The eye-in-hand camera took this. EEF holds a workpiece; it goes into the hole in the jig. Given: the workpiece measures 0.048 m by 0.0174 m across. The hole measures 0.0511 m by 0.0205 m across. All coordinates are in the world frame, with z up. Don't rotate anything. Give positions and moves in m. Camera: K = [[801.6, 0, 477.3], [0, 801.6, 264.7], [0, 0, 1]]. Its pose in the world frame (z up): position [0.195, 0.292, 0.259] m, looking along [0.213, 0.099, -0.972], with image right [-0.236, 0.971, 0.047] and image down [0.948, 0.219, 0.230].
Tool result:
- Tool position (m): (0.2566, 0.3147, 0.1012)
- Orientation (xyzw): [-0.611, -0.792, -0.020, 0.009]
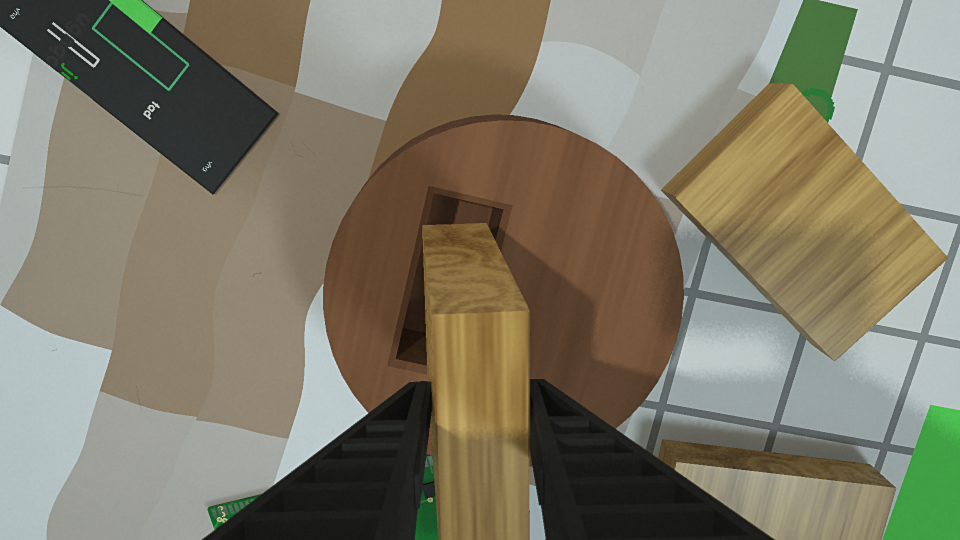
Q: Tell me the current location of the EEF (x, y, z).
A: (0.2566, 0.3147, 0.1012)
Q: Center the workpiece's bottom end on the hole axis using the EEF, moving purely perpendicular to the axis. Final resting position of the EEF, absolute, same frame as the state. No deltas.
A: (0.2540, 0.3120, 0.1012)
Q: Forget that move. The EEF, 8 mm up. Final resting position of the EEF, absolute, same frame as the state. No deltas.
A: (0.2566, 0.3147, 0.1092)
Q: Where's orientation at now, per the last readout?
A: [-0.611, -0.792, -0.020, 0.009]
